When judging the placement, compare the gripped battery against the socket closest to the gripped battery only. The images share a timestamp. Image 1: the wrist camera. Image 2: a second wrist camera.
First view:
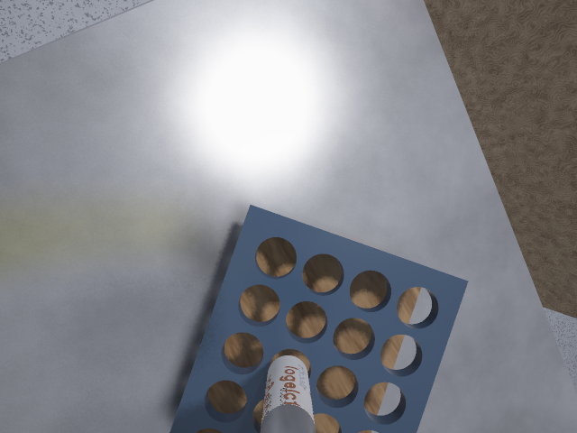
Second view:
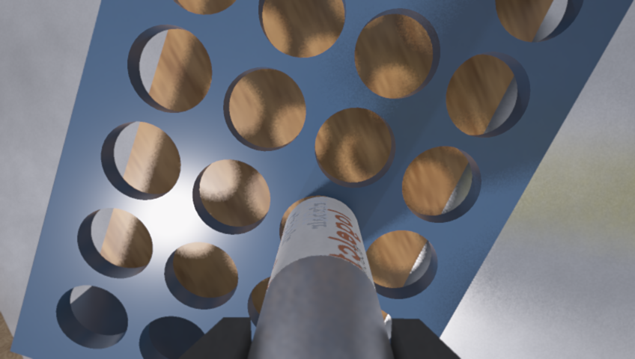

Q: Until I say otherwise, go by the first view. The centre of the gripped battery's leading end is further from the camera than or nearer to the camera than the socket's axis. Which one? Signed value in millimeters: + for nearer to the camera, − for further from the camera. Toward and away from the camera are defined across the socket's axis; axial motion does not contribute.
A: -1.3

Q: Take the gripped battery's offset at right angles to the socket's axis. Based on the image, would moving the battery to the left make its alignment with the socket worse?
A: Yes

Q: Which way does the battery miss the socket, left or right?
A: left
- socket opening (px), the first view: x=289, y=370
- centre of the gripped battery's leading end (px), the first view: x=287, y=375
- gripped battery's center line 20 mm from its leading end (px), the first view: x=287, y=400
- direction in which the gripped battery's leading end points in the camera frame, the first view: [-0.01, 0.01, 1.00]
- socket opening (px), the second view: x=317, y=232
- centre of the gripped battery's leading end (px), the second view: x=321, y=231
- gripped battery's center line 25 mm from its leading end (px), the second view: x=321, y=272
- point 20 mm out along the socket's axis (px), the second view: x=316, y=262
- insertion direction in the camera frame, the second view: [0.01, -0.24, 0.97]
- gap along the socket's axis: 2.7 mm
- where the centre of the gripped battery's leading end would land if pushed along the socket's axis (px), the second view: x=321, y=228
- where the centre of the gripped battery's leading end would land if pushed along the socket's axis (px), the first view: x=287, y=372

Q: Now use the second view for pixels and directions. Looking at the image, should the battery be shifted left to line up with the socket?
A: Yes

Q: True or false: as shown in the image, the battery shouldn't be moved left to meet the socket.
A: False

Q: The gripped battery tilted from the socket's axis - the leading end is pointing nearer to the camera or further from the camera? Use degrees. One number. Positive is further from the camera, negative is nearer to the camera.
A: 0
